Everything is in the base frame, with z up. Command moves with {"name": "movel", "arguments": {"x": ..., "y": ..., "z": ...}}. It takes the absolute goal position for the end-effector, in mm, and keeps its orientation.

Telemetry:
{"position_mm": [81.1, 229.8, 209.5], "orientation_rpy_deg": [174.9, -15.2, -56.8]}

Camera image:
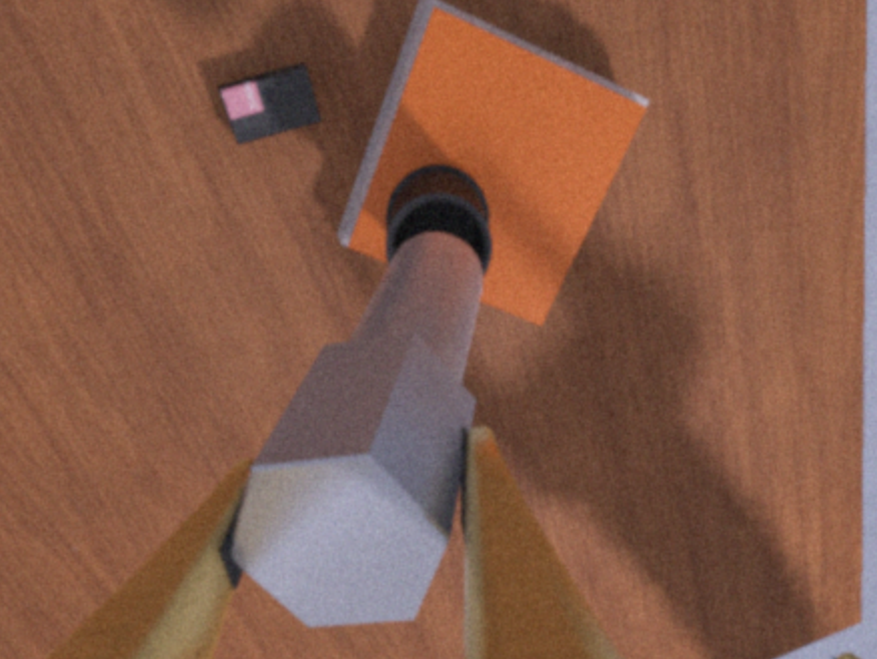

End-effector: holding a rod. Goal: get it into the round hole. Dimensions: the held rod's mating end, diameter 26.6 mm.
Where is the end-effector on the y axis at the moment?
229.8
